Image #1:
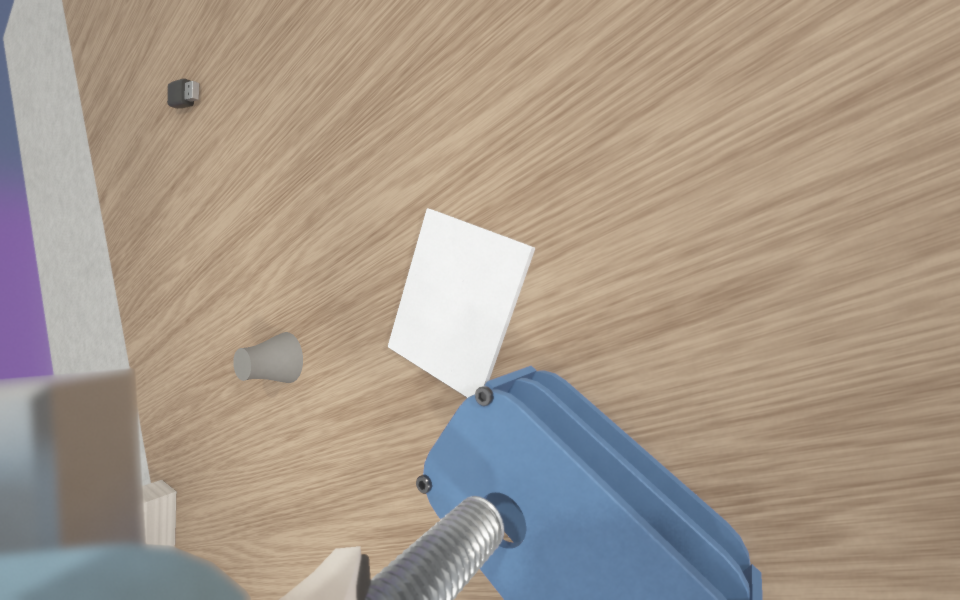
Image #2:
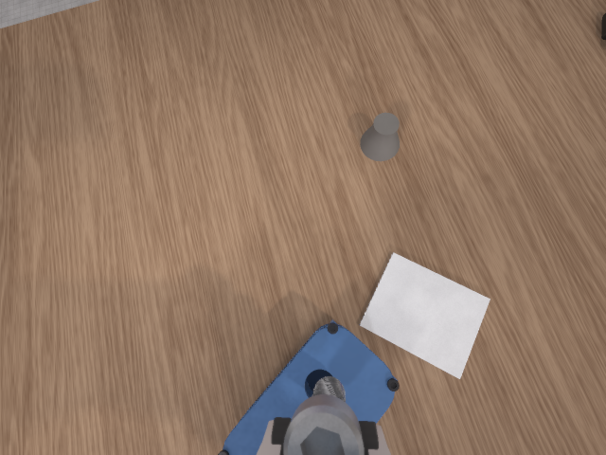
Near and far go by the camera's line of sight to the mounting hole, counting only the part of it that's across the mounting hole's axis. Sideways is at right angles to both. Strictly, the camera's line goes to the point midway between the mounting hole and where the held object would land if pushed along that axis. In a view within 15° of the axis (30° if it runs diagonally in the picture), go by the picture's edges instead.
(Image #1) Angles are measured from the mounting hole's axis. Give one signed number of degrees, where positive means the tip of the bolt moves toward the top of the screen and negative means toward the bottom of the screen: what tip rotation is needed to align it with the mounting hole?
-2.6
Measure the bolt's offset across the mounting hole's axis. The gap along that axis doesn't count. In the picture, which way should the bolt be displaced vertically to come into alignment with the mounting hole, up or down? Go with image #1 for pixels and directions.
Down
